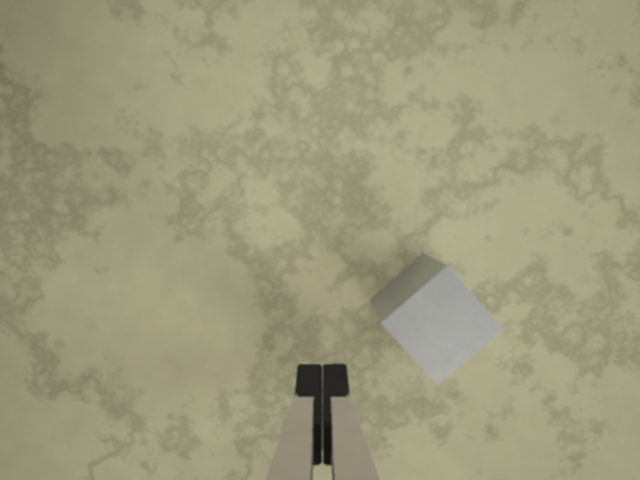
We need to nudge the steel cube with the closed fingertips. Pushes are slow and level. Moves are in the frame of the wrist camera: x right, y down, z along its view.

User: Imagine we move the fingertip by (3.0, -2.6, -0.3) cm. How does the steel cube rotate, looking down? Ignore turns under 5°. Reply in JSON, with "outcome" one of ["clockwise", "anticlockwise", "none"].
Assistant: {"outcome": "clockwise"}
